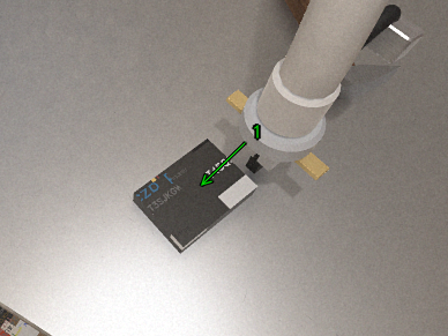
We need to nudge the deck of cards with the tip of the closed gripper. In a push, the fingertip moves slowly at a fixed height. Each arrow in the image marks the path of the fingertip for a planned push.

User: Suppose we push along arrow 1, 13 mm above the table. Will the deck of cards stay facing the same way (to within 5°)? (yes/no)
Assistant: yes
